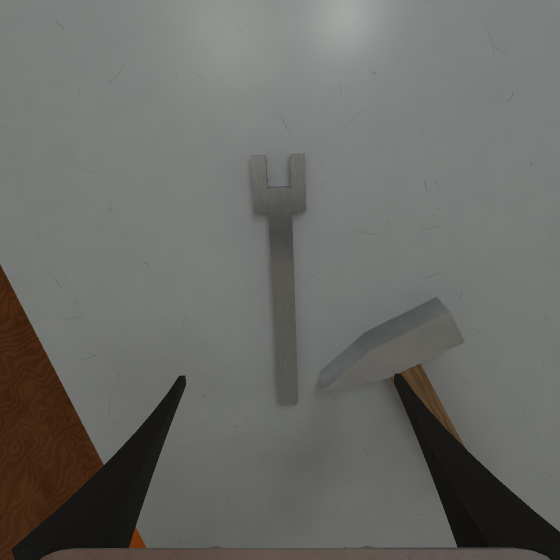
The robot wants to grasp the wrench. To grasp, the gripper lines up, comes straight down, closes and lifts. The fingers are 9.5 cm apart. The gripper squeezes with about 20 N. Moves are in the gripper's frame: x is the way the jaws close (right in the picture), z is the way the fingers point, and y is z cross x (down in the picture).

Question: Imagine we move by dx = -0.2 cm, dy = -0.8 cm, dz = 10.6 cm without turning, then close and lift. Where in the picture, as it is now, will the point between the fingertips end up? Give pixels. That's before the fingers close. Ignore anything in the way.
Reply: [285, 283]

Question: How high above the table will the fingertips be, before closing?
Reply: 1.3 cm

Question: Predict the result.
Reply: The fingers miss it, and close on air.
